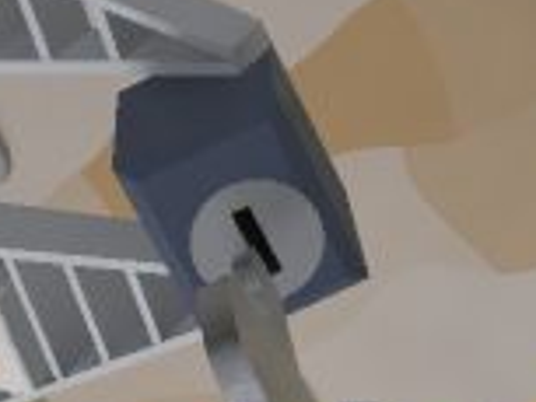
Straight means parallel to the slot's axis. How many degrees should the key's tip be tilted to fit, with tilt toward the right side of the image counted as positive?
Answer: 2°
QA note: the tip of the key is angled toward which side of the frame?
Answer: Left
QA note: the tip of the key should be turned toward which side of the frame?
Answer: Right
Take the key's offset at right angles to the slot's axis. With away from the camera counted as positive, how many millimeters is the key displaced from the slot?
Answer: 1.1 mm
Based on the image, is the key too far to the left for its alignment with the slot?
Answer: Yes
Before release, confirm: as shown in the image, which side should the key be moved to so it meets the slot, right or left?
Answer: Right
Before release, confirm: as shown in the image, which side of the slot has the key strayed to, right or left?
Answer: Left
